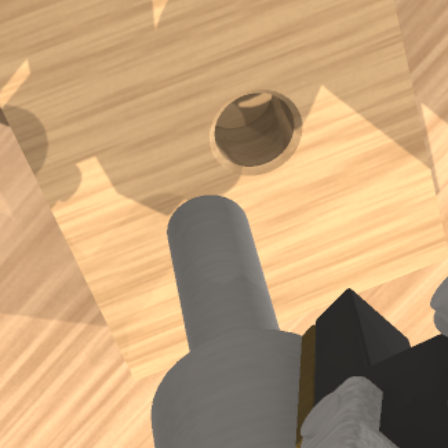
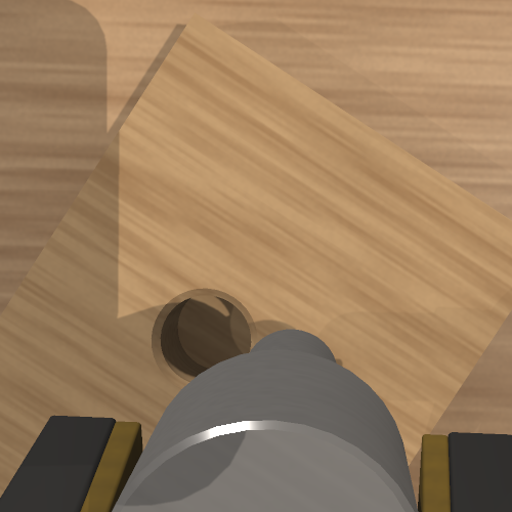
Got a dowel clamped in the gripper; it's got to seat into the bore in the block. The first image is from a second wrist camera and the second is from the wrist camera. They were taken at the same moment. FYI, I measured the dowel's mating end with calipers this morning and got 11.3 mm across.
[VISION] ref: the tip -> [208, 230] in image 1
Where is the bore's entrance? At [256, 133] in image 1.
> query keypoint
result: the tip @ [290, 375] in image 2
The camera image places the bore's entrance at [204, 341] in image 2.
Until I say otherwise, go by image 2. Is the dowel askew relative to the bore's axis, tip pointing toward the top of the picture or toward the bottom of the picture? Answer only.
Up

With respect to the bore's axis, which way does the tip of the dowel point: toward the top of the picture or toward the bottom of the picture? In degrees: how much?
Up, 4°

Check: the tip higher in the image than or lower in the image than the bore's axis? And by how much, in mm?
Lower, 2.5 mm

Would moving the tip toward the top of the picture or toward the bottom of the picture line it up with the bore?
Up

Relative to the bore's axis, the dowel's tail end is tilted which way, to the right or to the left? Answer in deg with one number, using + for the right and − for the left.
3

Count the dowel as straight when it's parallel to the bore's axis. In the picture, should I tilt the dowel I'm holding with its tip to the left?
No
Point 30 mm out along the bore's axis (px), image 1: [316, 247]
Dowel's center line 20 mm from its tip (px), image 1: [229, 317]
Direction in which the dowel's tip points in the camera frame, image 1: [-0.21, -0.62, 0.75]
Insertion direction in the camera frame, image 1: [-0.30, -0.61, 0.74]
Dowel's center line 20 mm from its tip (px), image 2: [284, 422]
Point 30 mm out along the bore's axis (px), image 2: [156, 382]
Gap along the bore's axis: 11.5 mm
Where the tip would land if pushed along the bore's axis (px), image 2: [298, 360]
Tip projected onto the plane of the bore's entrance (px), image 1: [190, 188]
